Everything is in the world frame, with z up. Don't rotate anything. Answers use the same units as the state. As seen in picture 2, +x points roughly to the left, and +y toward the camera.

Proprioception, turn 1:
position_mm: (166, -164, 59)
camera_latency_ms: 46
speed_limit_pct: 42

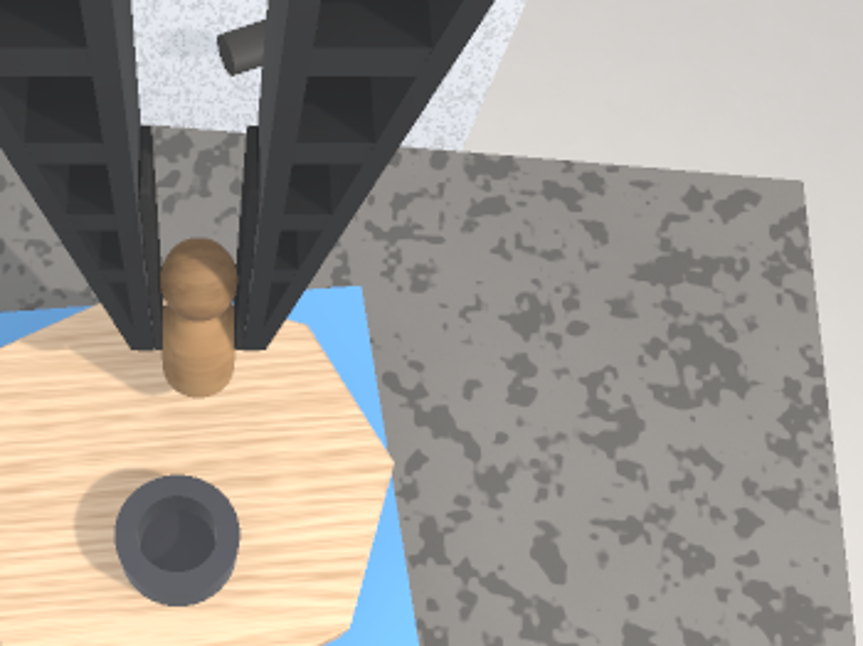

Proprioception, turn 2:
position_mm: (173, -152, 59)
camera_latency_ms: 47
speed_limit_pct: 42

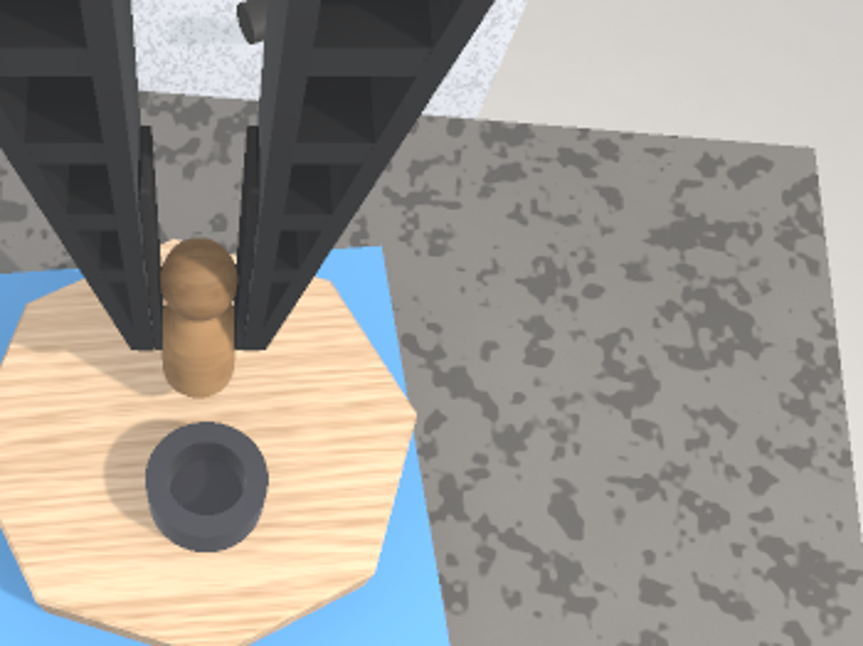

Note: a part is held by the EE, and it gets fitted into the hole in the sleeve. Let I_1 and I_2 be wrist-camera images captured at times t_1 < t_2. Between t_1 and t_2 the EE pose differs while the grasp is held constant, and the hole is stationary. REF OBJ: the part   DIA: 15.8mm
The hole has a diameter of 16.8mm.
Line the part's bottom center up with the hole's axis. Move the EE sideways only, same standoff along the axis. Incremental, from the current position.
(0, 26, 0)
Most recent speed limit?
42%
